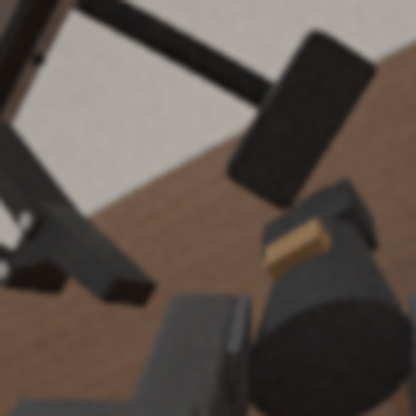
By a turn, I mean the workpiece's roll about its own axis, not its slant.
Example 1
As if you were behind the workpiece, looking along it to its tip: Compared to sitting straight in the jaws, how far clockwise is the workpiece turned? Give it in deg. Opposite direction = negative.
-32
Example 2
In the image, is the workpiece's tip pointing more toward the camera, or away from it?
away
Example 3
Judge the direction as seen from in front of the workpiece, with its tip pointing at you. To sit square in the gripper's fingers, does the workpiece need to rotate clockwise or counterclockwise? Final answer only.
counterclockwise
